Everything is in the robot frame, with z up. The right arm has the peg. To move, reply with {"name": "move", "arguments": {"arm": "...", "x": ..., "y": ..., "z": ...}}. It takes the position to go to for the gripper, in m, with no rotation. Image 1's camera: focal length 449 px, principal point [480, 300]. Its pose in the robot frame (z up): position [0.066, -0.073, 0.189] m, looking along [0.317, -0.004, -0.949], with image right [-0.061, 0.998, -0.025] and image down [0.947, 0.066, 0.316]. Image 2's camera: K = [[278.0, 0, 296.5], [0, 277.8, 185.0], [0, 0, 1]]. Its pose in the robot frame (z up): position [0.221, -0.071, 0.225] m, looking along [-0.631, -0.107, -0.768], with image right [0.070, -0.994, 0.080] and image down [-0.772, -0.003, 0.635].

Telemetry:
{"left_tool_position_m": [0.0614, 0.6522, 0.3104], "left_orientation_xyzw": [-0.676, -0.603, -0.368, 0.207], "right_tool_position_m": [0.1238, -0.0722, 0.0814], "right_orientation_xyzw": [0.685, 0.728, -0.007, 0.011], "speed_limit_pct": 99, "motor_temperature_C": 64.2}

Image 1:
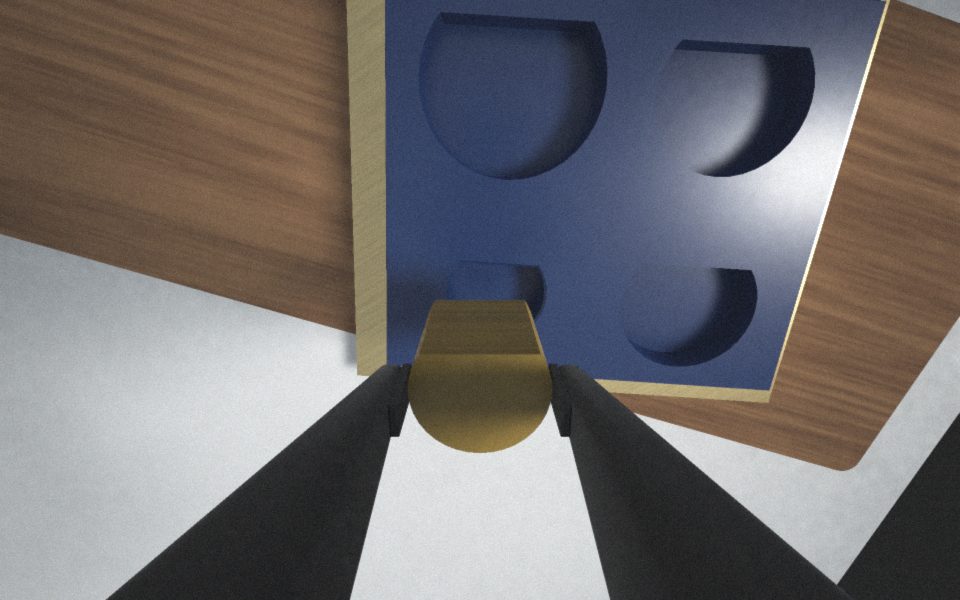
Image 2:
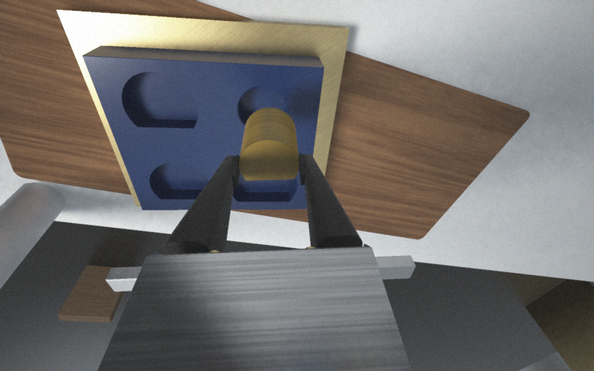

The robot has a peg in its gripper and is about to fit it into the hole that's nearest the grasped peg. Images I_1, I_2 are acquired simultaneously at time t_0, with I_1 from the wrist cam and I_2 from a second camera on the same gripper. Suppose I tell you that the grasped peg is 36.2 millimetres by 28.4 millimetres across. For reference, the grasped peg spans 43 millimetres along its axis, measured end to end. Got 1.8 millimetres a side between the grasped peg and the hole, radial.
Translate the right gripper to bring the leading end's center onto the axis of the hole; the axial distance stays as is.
{"name": "move", "arguments": {"arm": "right", "x": 0.1223, "y": -0.0664, "z": 0.0814}}
